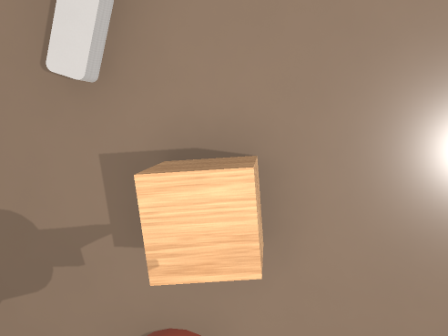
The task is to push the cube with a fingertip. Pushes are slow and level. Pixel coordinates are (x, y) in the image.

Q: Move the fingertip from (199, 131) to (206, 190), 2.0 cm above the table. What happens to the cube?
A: It slides along with almost no turn.
